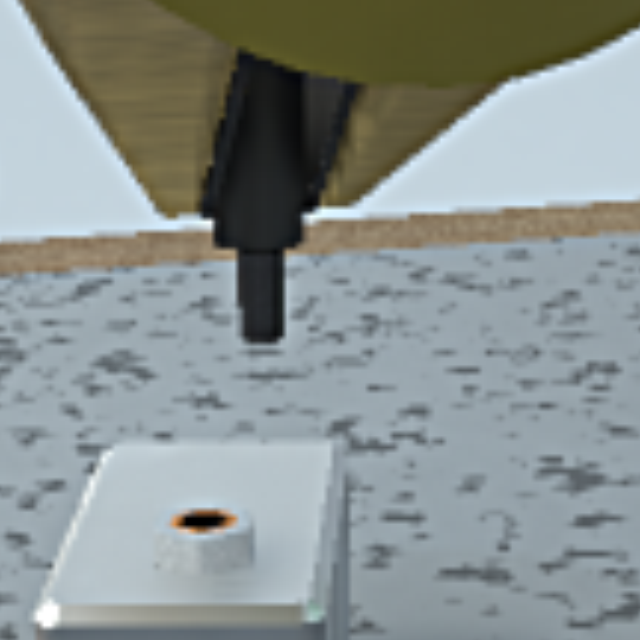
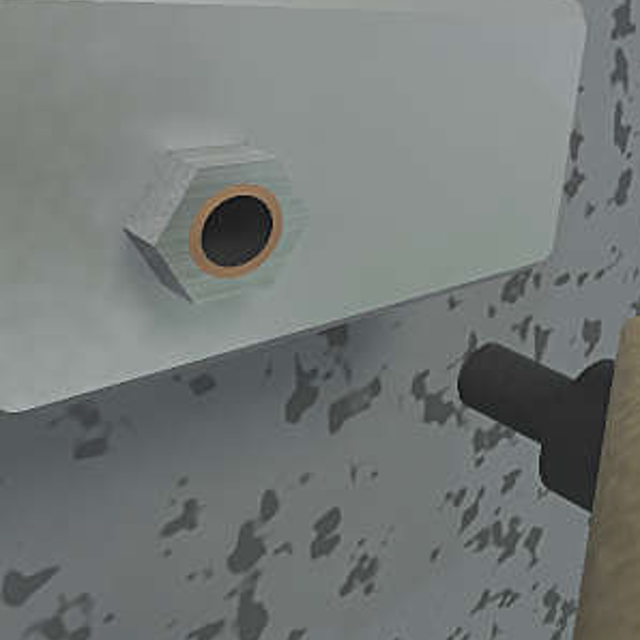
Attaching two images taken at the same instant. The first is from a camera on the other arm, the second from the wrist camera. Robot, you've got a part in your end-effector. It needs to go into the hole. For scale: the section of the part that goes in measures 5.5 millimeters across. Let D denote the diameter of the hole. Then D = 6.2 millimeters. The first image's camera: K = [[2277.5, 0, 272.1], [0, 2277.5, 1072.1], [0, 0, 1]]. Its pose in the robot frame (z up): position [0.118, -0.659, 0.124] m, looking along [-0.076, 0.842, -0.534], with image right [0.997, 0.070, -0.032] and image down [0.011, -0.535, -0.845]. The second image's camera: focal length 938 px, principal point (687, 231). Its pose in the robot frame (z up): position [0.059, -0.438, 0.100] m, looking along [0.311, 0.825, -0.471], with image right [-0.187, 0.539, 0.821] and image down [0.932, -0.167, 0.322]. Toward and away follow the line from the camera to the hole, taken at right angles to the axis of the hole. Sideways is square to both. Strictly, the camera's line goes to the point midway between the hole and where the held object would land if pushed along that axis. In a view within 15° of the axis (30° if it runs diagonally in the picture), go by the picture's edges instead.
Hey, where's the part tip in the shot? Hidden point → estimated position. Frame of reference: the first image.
(262, 341)

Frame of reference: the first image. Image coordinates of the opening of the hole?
(203, 521)

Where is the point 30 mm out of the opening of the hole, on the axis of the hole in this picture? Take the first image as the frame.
(190, 261)

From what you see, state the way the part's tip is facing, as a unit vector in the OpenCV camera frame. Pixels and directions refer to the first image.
[0.02, 0.88, 0.48]

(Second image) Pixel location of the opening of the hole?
(237, 231)

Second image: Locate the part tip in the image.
(474, 370)

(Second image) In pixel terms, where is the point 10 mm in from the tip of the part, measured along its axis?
(573, 419)

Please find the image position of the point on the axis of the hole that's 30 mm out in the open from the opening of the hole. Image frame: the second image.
(512, 379)

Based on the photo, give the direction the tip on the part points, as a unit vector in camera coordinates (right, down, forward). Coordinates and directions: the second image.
[-0.85, -0.31, 0.42]

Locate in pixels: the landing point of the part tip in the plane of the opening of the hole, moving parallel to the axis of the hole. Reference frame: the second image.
(325, 288)

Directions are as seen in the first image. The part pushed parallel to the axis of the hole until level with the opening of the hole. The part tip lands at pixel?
(268, 497)

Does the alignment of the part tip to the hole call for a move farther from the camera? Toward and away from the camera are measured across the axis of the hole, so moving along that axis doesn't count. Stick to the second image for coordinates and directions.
No

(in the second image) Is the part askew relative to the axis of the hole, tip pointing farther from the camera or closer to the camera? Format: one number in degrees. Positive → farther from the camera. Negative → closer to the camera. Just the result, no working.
-3
